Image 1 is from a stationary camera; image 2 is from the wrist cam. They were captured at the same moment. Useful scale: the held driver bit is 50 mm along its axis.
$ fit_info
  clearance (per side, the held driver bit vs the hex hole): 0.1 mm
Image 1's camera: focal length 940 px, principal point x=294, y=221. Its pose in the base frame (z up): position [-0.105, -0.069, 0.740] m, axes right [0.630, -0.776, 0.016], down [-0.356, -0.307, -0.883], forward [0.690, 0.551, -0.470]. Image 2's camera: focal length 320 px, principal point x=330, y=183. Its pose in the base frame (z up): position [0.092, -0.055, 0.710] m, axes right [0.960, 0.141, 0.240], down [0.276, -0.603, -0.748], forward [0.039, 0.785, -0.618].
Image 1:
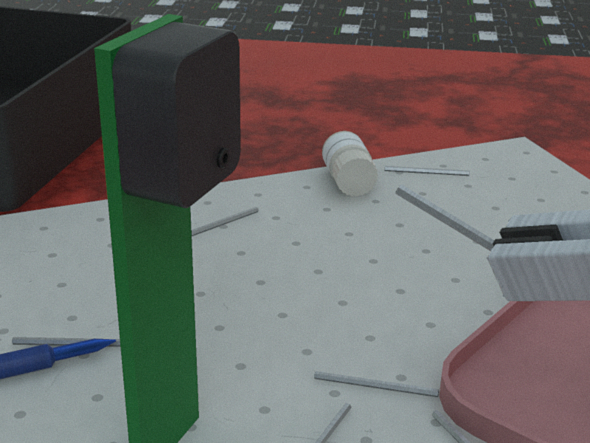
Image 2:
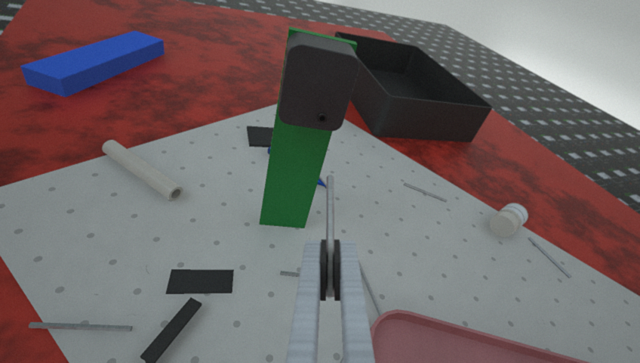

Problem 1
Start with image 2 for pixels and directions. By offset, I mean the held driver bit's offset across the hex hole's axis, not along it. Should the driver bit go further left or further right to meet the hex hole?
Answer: right

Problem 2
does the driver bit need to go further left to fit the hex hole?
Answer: no

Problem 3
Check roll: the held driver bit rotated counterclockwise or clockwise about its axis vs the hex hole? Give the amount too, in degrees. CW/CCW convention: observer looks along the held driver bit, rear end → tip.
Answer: Unclear from this view: probably between 3.0° counterclockwise and 32.0° counterclockwise. A closer look or another angle would help.

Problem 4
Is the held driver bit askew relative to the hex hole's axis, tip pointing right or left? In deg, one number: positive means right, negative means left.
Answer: 8.0

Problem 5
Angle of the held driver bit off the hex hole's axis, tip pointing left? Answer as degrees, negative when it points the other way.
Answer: -8.0

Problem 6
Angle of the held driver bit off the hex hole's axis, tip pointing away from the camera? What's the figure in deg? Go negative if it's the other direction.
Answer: -20.1

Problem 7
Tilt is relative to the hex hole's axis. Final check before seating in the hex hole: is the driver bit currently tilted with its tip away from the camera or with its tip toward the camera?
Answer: It is tilted with its tip 20.1° toward the camera.

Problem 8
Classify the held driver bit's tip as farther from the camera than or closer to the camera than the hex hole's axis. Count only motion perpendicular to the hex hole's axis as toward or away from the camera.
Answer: Closer

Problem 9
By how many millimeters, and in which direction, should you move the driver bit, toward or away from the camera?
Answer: 3.2 mm away from the camera
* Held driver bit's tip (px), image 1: x=397, y=188
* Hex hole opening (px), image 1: x=225, y=158
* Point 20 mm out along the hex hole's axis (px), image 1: x=284, y=170
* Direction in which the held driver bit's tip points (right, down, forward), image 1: [-0.84, -0.52, 0.17]
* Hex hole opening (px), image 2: x=322, y=118
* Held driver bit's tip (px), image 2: x=330, y=176
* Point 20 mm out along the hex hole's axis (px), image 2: x=325, y=137
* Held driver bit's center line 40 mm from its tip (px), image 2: x=330, y=268
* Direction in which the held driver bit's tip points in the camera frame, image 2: [0.00, -0.88, 0.47]
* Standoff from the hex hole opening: 55.7 mm
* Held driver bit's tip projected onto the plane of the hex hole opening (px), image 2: x=320, y=113
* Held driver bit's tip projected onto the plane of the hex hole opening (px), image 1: x=222, y=152

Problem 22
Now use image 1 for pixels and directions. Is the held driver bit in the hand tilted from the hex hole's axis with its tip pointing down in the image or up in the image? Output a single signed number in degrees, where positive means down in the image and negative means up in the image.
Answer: -19.3

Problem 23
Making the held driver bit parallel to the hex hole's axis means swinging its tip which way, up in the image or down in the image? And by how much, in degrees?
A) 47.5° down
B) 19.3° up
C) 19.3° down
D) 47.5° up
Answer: C
